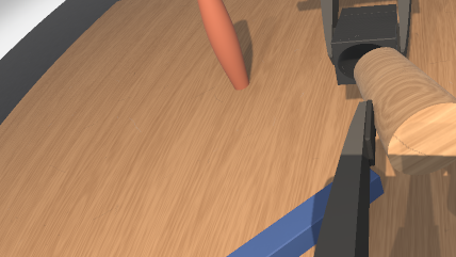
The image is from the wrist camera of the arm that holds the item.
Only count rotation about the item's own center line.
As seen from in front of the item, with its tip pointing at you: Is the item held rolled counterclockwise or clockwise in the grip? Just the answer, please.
clockwise
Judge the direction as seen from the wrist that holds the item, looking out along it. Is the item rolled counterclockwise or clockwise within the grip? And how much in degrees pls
23.4° counterclockwise
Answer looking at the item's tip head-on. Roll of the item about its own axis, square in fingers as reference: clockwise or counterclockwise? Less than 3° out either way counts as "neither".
clockwise
